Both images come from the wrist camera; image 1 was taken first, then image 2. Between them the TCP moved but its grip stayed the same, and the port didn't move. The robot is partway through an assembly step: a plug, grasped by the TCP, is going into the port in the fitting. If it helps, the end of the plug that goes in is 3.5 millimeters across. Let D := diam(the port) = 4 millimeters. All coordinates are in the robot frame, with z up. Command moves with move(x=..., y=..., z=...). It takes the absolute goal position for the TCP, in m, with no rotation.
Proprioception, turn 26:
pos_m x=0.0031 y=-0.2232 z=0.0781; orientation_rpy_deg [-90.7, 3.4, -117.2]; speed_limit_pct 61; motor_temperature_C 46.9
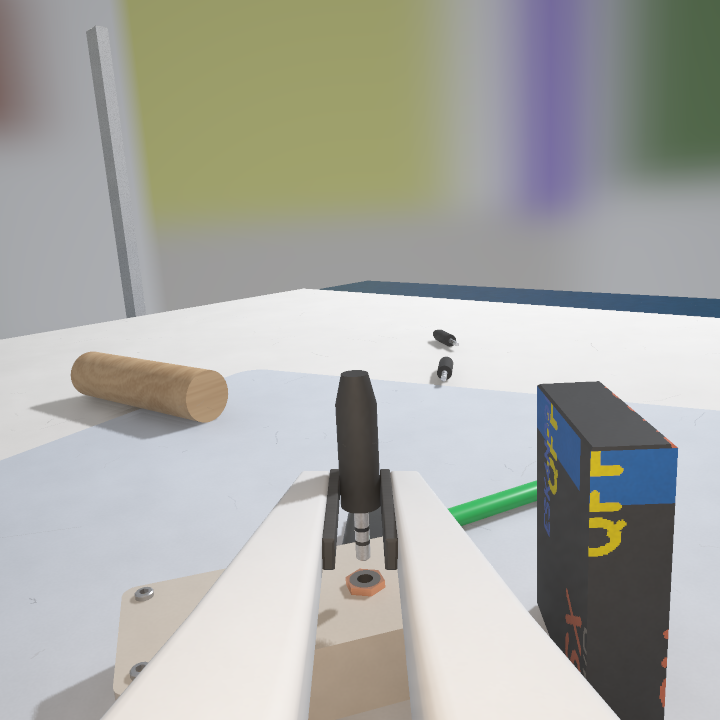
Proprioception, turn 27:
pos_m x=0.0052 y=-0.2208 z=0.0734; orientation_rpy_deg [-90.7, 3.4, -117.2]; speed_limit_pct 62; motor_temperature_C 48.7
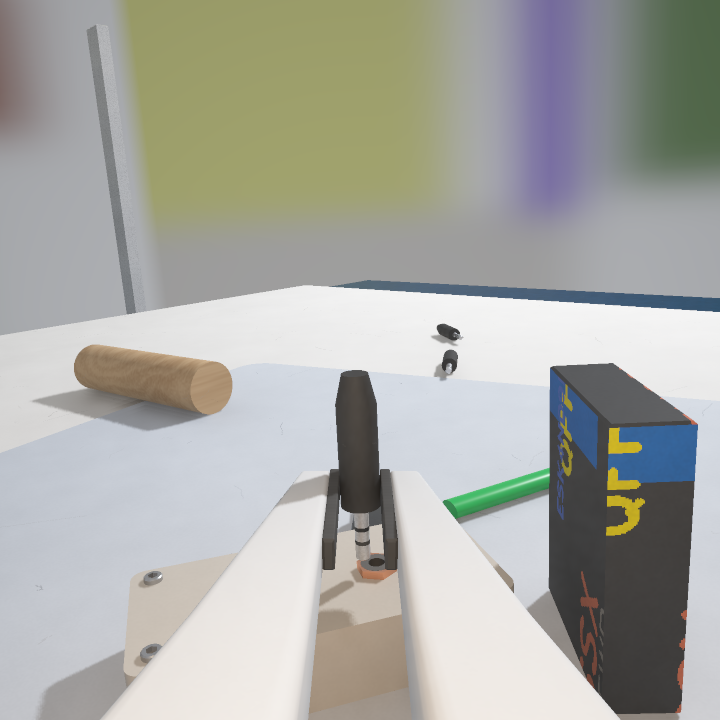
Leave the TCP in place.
move(x=0.0052, y=-0.2208, z=0.0734)
